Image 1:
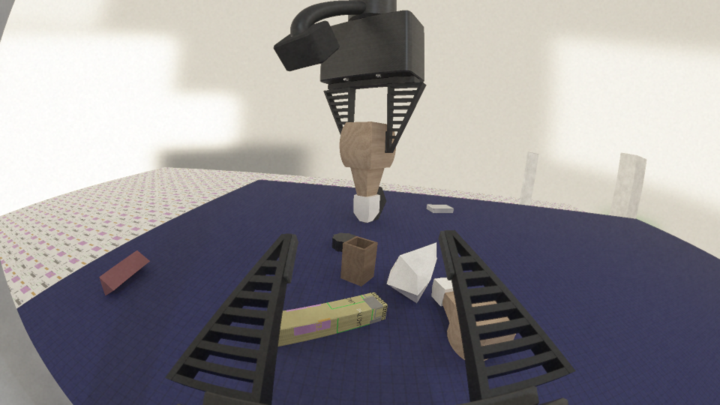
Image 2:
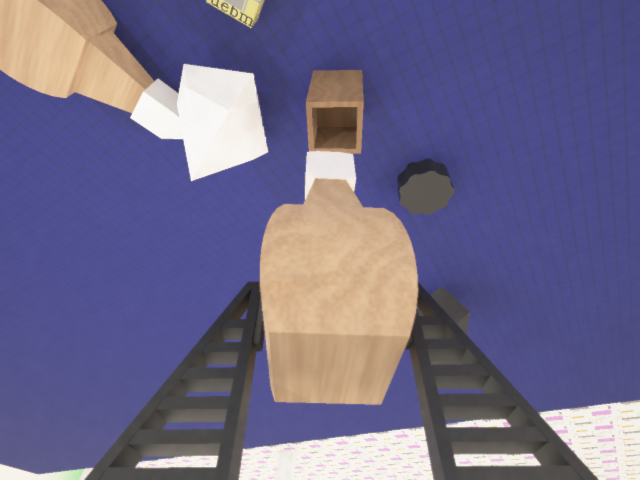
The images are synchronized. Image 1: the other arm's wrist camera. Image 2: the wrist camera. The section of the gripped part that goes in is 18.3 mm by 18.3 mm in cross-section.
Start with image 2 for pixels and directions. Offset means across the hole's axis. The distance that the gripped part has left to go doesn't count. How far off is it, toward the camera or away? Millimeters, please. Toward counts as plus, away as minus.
-3.7 mm
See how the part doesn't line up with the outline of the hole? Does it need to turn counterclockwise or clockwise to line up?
counterclockwise
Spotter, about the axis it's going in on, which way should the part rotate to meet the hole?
Counterclockwise
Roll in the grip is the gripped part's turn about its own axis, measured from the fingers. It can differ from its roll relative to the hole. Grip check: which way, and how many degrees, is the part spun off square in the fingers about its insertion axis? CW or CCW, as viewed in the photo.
CW 5°
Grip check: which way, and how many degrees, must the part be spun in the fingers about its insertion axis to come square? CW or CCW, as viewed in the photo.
CCW 5°
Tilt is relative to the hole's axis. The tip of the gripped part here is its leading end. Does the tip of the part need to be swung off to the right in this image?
Yes.
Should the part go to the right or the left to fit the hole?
It should go to the right.
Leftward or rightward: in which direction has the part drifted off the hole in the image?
Leftward
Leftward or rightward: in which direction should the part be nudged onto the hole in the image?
Rightward
